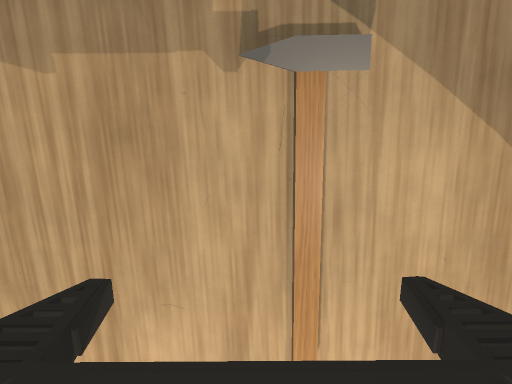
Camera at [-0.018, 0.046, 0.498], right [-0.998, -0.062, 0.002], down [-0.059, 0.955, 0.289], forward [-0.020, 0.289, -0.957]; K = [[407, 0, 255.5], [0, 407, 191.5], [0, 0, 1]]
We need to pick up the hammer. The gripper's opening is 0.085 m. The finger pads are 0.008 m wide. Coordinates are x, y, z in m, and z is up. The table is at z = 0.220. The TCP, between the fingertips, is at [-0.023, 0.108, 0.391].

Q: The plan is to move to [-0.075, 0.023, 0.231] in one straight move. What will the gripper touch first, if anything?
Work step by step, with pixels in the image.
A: Path of the gripper's tip: [256, 289] to [350, 37]
Height above the table: 0.171 m to 0.011 m
After 0.178 m, a finger hits the hammer at [273, 42].
Answer: The hammer

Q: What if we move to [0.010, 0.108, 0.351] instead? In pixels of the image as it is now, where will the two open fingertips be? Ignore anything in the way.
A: [63, 231] and [281, 230]

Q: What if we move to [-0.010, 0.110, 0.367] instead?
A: [100, 257] and [341, 255]
